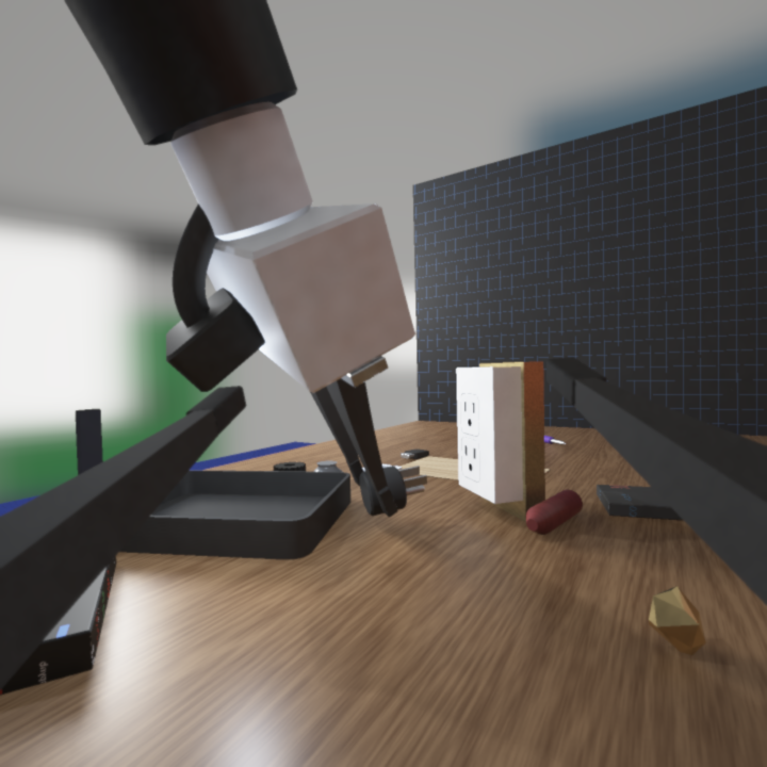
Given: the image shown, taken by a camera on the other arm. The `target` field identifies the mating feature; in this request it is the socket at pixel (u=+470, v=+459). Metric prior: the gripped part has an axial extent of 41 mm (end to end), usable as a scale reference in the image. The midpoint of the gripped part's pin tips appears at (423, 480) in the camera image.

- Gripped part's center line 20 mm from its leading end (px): (395, 487)
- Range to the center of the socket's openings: 32.4 cm
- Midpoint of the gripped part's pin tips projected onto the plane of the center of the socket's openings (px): (473, 475)
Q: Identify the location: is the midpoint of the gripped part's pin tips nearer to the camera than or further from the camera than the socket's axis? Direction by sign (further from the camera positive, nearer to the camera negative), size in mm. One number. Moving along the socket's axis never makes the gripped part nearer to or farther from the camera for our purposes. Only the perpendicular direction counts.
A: -1
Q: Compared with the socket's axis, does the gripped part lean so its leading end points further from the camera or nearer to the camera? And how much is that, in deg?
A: 2° nearer
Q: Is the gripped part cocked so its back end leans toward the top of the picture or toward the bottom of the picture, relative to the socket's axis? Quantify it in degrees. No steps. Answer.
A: 7° down
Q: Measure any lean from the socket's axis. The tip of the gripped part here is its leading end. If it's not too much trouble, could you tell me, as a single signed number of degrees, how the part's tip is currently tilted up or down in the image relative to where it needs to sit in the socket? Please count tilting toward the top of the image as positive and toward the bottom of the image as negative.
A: +7°
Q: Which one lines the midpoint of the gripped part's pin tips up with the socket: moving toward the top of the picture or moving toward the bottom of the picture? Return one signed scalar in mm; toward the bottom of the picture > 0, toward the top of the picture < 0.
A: -12
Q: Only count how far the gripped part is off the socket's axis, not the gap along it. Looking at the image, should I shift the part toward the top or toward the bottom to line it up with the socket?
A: Shift it toward the top of the image.
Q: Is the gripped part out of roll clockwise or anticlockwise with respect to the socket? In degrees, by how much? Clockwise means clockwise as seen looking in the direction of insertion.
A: 17° clockwise
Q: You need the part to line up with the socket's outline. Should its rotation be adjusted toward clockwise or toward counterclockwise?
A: It should be adjusted toward counterclockwise.
